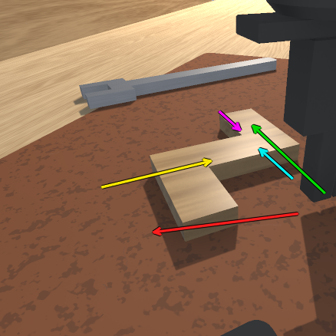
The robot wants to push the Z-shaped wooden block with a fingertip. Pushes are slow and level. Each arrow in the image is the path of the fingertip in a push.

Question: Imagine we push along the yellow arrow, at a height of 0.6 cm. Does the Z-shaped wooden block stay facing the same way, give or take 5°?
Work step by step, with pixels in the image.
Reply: The push goes from (102, 187) to (210, 161).
In the image, it goes mostly right.
The center of mass is at (226, 157).
The push's line passes through the center of mass.
Pushing right, through the center of mass, slides it with almost no turn.
Answer: Yes
